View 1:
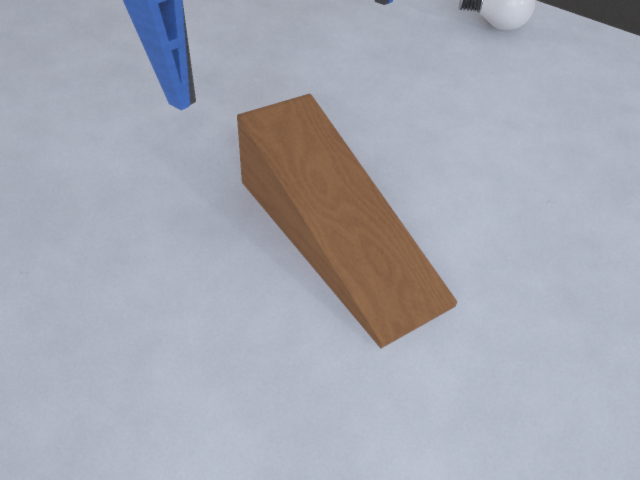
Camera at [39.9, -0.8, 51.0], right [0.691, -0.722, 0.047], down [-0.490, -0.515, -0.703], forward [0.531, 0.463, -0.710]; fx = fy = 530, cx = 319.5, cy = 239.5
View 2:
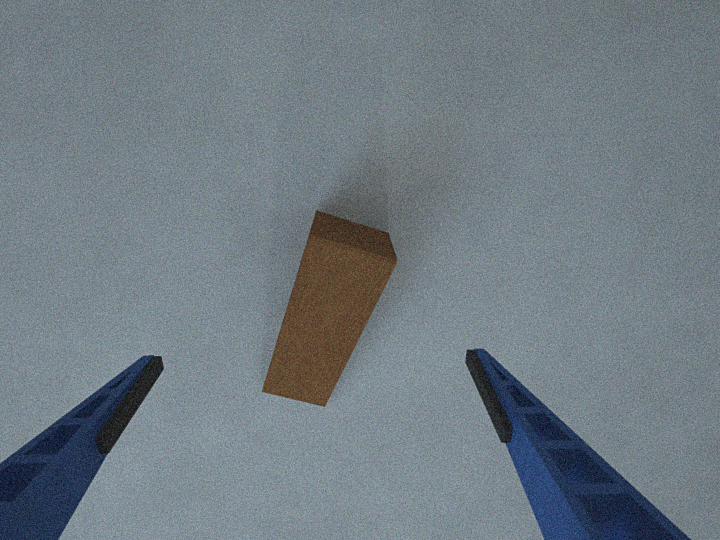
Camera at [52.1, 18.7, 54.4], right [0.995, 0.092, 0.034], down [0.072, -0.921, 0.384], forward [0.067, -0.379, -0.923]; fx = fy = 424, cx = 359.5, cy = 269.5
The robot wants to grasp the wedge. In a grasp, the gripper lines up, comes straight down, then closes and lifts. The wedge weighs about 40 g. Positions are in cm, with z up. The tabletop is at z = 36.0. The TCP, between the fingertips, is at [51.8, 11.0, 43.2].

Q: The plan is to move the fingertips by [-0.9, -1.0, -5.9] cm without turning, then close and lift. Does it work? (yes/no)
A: yes
